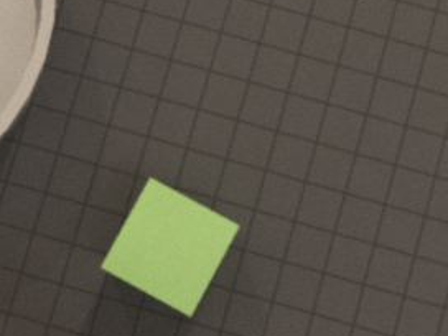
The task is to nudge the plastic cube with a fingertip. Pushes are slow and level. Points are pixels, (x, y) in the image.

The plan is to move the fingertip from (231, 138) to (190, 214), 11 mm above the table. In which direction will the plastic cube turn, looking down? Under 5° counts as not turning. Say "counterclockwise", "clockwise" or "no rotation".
no rotation
